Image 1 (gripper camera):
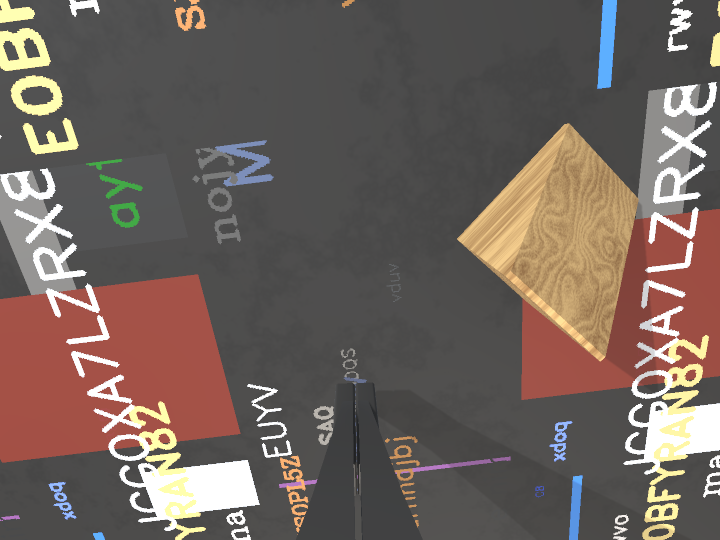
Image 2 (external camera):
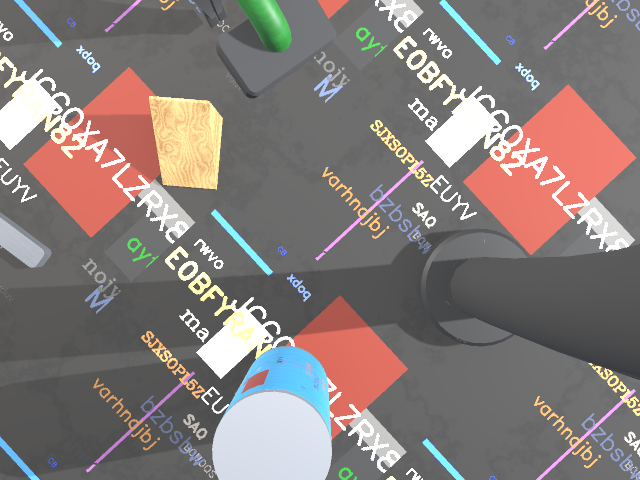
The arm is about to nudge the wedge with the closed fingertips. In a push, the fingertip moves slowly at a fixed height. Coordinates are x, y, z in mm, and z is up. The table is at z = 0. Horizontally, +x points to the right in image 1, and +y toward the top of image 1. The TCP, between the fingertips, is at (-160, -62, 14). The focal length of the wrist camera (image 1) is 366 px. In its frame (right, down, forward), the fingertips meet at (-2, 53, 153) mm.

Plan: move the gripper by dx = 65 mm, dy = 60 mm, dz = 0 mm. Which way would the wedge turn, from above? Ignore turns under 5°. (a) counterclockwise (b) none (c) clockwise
b

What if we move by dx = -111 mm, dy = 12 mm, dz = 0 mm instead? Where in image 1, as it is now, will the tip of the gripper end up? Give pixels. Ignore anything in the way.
(78, 375)

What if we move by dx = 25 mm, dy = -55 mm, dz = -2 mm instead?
(409, 494)
